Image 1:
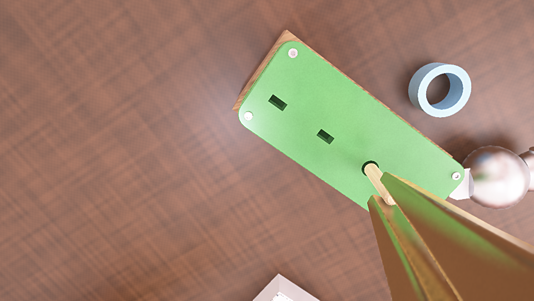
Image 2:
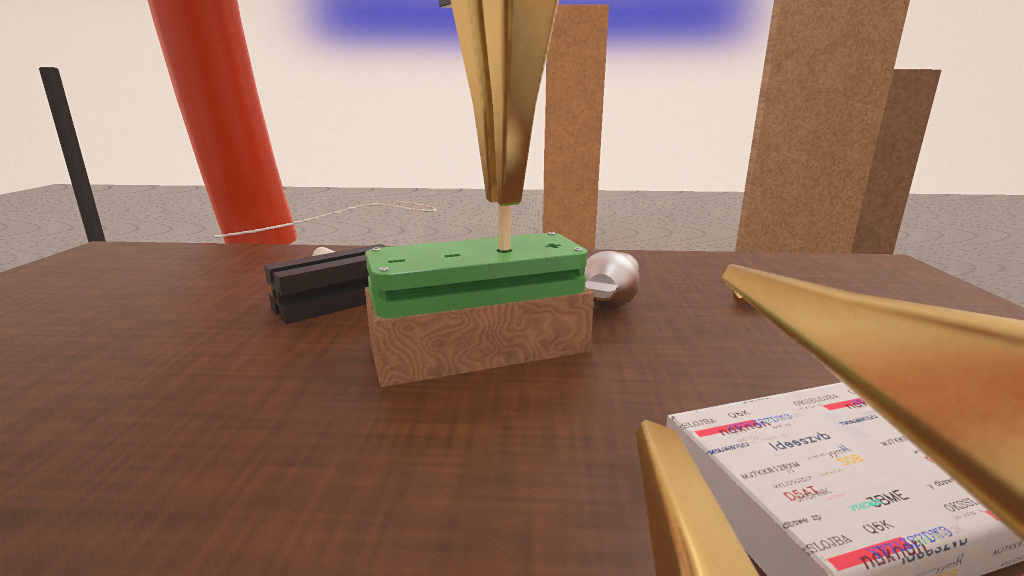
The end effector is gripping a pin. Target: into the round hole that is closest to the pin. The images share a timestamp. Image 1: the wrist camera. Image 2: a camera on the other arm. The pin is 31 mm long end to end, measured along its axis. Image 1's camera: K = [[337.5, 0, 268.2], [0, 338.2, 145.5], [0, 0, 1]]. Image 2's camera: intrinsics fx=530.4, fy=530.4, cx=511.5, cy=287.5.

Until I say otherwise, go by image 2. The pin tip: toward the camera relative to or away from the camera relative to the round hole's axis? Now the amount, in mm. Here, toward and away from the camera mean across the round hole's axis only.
0 mm

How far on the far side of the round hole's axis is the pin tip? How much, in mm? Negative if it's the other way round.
0
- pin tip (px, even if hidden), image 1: (370, 168)
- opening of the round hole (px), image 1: (370, 168)
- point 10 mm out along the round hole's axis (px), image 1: (376, 177)
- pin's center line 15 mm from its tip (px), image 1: (380, 181)
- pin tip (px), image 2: (504, 250)
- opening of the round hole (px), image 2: (504, 250)
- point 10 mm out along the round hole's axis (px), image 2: (504, 231)
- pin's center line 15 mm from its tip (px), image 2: (504, 221)
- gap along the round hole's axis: 0 mm
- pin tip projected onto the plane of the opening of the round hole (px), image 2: (504, 250)
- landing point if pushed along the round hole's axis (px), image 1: (370, 168)
